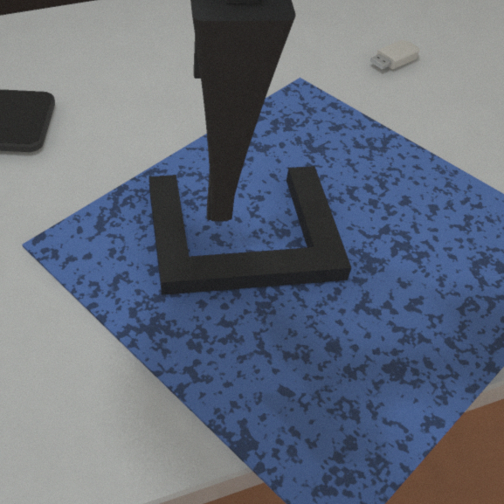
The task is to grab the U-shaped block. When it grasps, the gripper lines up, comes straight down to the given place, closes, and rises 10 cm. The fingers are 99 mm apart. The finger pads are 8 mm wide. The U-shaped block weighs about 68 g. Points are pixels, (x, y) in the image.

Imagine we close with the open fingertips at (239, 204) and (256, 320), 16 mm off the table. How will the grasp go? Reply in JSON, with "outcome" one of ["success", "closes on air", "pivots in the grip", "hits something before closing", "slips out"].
{"outcome": "closes on air"}
